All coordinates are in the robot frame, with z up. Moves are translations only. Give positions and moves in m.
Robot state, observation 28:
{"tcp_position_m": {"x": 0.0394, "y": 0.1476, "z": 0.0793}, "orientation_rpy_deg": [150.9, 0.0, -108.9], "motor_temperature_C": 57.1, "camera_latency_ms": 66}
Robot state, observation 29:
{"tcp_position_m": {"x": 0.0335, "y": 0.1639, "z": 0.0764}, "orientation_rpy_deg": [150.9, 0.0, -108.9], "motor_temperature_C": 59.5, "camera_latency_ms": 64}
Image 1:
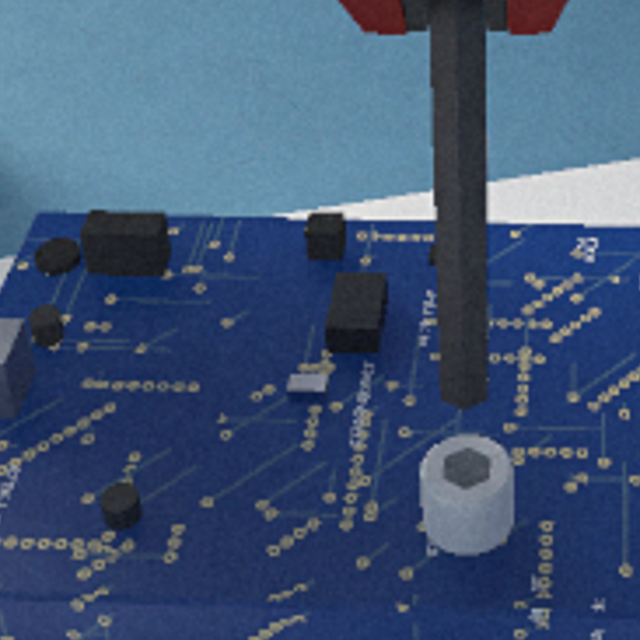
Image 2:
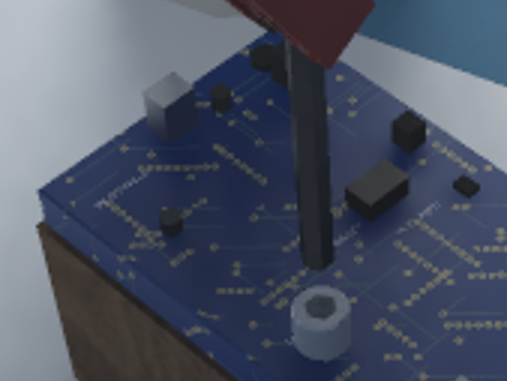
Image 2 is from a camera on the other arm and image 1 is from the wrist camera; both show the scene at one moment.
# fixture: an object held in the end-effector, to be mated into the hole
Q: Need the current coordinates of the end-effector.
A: {"x": 0.0335, "y": 0.1639, "z": 0.0764}
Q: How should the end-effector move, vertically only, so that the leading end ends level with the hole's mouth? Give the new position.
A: {"x": 0.0335, "y": 0.1639, "z": 0.0651}
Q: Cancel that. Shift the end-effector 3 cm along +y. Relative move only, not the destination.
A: {"x": 0.0000, "y": 0.0300, "z": 0.0000}
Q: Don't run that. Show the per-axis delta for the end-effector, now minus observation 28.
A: {"x": -0.0059, "y": 0.0163, "z": -0.0029}
